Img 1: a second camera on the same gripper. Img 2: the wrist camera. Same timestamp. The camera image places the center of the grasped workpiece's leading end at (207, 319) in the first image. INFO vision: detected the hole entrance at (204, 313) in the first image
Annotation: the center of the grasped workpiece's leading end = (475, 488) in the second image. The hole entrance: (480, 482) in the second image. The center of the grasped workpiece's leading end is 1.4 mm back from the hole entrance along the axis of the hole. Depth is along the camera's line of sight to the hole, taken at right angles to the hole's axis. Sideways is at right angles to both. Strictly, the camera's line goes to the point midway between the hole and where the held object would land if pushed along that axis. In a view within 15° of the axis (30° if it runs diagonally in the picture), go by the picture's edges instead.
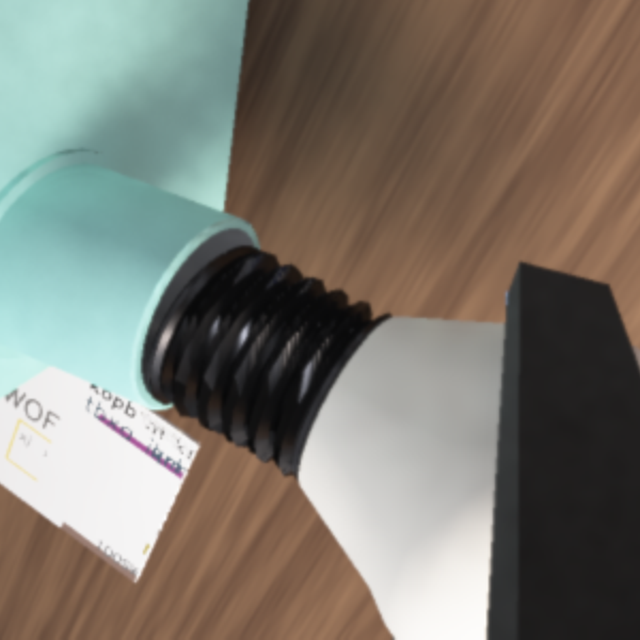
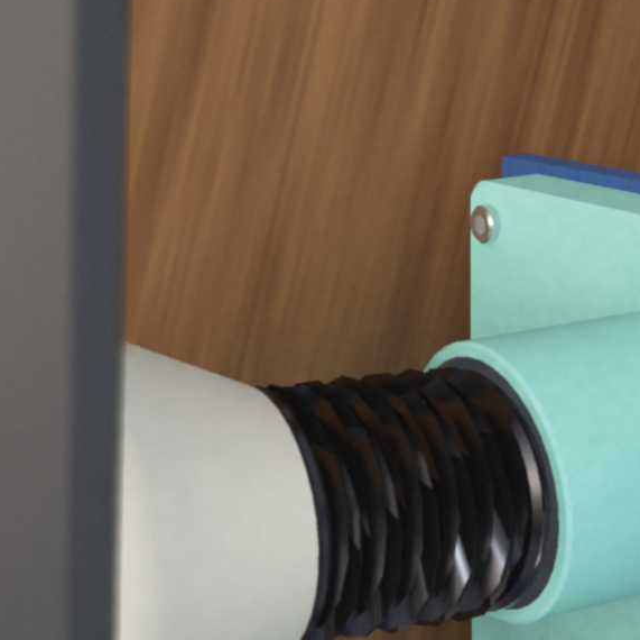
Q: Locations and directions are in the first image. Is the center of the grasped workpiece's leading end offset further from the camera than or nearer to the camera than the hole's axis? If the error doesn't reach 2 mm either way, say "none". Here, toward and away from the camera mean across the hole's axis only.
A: none

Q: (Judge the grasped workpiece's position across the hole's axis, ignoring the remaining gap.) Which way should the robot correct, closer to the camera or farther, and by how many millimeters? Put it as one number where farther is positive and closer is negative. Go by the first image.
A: +1 mm

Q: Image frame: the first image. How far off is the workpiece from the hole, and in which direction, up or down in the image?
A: 1 mm down

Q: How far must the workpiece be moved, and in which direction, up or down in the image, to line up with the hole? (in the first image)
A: 1 mm up

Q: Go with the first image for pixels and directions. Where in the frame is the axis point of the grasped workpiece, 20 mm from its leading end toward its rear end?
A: (320, 381)

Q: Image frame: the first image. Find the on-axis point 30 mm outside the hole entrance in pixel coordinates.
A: (383, 385)

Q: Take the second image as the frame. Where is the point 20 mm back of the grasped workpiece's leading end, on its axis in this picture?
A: (305, 511)

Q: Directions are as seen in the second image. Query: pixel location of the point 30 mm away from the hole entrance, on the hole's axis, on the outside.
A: (216, 537)

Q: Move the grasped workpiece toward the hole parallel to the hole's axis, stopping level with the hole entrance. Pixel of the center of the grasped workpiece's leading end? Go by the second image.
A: (486, 485)

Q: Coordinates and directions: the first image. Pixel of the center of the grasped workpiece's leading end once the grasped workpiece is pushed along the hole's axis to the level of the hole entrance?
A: (199, 316)

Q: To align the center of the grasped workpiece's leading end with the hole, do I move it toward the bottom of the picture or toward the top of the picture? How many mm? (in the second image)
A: 1 mm up

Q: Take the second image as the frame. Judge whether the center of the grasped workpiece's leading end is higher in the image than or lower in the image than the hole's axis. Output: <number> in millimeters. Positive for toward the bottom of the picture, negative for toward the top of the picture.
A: 1
